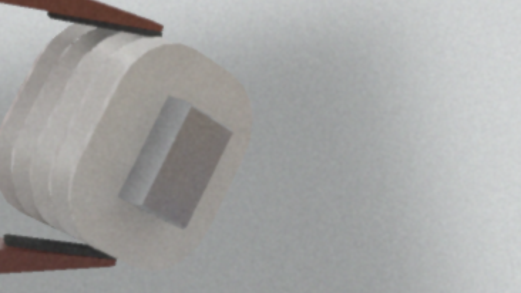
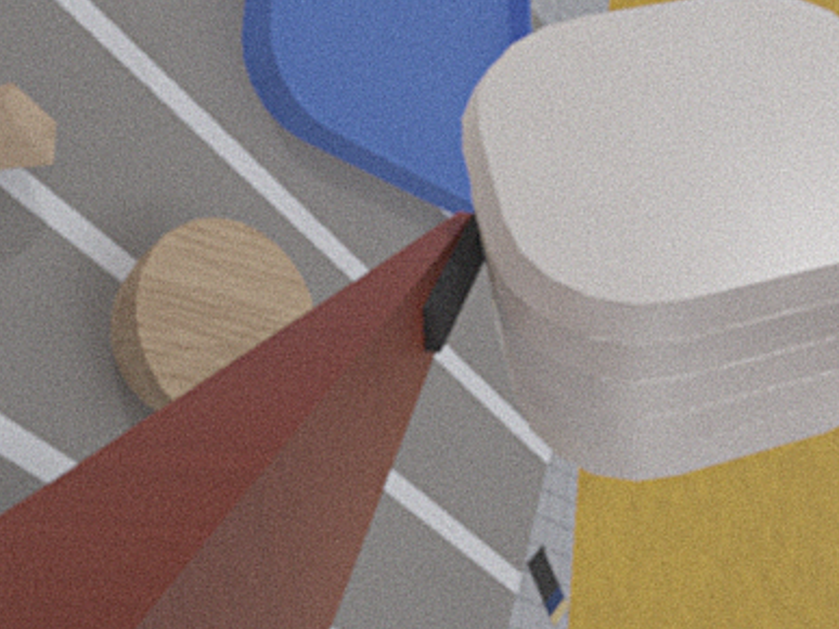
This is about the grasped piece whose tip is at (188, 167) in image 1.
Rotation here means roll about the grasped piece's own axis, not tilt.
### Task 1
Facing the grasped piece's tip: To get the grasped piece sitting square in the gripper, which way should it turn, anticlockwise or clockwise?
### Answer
anticlockwise
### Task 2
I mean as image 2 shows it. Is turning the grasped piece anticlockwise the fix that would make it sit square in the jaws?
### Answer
no
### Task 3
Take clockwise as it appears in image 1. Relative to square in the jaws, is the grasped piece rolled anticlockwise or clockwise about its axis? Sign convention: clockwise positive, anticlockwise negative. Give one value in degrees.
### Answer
20
